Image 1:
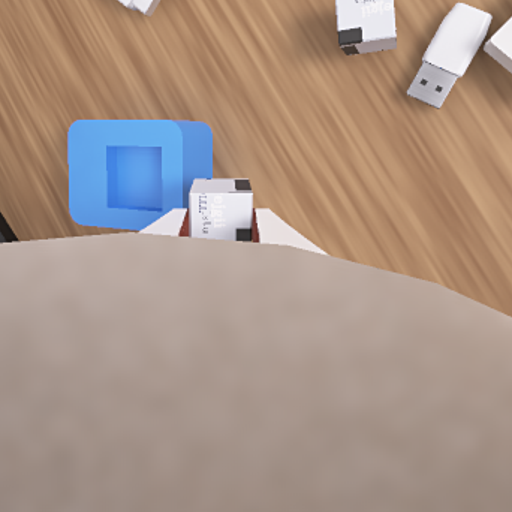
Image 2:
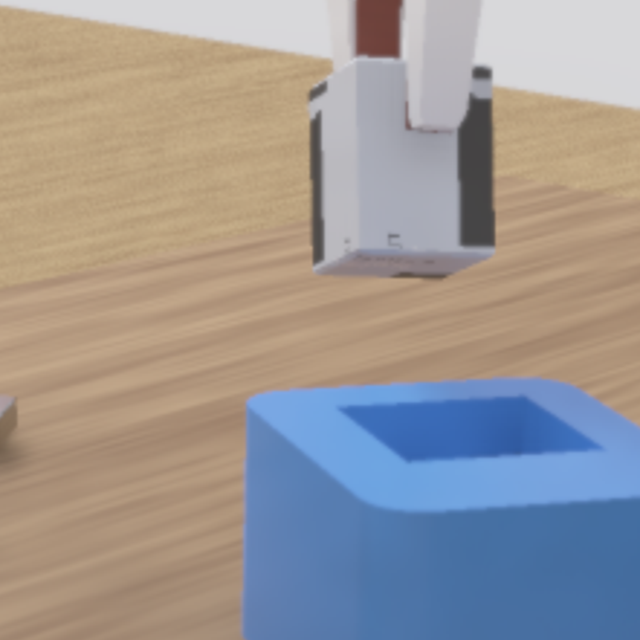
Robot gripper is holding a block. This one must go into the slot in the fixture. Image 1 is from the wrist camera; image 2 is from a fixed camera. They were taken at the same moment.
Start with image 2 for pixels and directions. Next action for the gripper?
Tilt the block's rear end 3.9° to the right and 21.2° toward the viewer, pivoting on its leading end. Move the block 8.6 mm to the right and 38.0 mm toward the viewer. Then guide it straight in.

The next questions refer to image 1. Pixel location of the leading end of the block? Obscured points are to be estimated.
[221, 205]

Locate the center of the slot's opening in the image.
[133, 178]

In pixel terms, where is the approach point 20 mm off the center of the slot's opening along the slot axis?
[100, 183]

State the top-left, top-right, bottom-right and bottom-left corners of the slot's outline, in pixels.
[106, 145], [161, 146], [162, 211], [107, 207]

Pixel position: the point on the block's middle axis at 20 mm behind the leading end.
[221, 221]

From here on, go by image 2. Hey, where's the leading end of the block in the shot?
[402, 266]

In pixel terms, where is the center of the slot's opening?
[468, 427]

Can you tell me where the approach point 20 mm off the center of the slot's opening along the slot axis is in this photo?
[478, 248]

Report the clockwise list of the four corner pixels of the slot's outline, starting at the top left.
[334, 406], [524, 395], [606, 449], [407, 462]

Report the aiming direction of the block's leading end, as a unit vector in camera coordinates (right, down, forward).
[0.02, 1.00, 0.09]

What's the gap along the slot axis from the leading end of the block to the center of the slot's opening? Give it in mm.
9.3 mm

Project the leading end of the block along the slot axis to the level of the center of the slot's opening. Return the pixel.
[399, 342]

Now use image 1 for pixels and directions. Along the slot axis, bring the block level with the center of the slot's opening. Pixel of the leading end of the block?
[231, 201]
